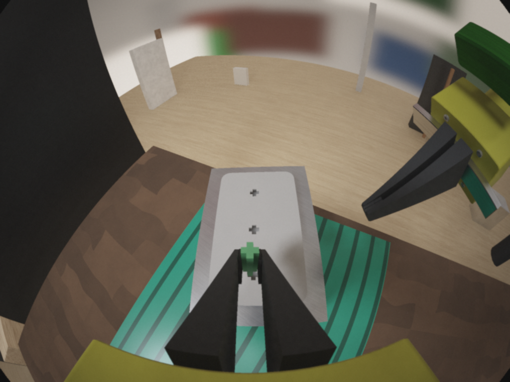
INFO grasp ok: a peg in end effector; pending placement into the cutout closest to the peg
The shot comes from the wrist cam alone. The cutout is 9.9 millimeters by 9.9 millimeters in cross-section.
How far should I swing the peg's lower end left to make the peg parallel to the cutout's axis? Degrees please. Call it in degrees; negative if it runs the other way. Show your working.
Lower end at [249, 269]
30 mm back along its center line: [249, 252]
If it were straight, that would be at [245, 255]
The difference has a component of 4.1 px right
At about 1.89 px/mm, that's 4.1 / 1.89 = 2.2 mm
Its upper end leans asin(2.2 / 30) = 4° that way, so its lower end points left
So: -4

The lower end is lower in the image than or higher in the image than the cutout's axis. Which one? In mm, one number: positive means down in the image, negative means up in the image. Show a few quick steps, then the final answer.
Lower end at [249, 269], cutout at [253, 274]
Gap along the axis ≈ 39.1 mm
Pushed straight in, it lands at [253, 280]
Its miss has a component of 5.6 px down in the image
Scale that way ≈ 1.11 px/mm
Offset = 5.6 / 1.11 = 5.0 mm
So: 5.0

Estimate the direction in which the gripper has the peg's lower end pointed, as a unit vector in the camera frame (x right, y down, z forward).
[-0.02, 0.66, 0.75]

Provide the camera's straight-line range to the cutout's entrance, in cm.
17.1 cm

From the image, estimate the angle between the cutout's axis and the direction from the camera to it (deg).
13°

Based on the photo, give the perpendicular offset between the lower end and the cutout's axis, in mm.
5.0 mm
